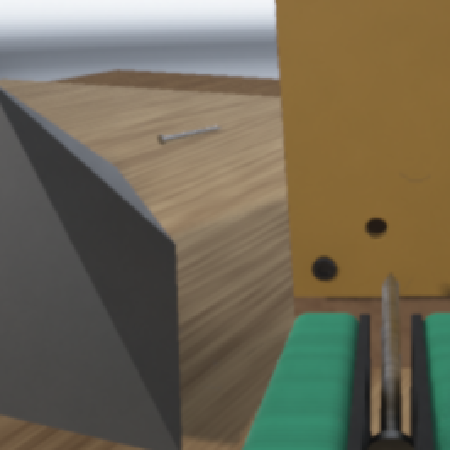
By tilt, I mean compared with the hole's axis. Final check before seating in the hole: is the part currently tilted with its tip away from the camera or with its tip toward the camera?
It is tilted with its tip 5.5° toward the camera.
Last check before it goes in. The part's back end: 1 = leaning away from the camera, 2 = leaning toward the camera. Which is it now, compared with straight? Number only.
1
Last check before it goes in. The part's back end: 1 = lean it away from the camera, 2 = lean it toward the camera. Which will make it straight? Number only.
2
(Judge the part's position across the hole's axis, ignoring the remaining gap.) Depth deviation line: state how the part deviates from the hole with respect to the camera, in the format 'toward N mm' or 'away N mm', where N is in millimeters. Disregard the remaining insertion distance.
toward 1.3 mm
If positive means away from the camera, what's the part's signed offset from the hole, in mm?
-1.3 mm
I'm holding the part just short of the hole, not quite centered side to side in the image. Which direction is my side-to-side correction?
Leftward.
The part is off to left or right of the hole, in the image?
Right
